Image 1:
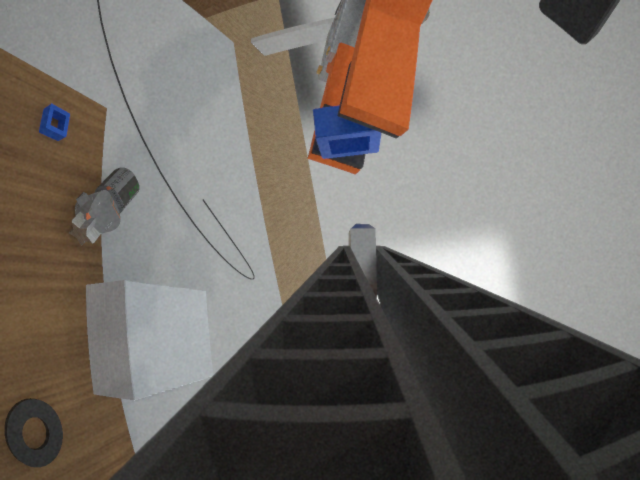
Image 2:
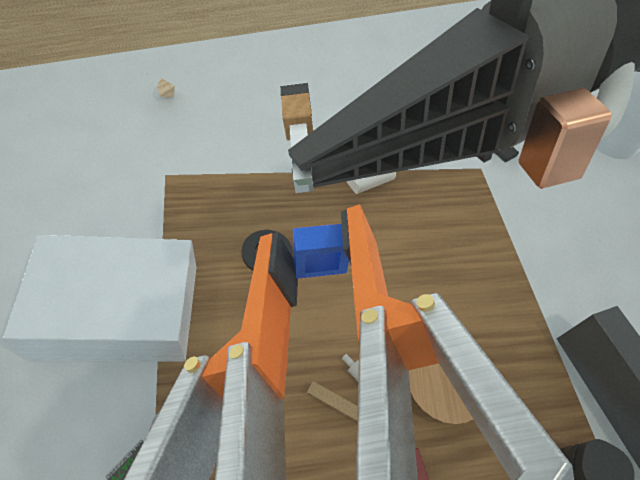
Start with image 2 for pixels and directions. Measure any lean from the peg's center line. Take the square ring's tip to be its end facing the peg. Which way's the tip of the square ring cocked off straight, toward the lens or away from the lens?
Toward
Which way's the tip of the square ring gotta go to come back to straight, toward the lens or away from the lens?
Away
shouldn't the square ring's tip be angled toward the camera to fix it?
no
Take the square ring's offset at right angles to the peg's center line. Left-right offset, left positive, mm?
-3.9 mm
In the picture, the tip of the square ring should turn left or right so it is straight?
right
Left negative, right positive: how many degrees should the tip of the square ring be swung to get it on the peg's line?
4°
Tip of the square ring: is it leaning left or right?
Left.
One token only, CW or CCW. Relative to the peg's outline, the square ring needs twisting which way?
CCW
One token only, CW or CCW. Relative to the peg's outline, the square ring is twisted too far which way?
CW
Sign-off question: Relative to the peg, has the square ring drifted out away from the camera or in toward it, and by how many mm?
Out away from the camera, 3.2 mm
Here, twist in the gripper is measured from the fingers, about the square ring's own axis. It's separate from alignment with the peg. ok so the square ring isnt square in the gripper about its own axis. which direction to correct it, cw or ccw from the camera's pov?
ccw
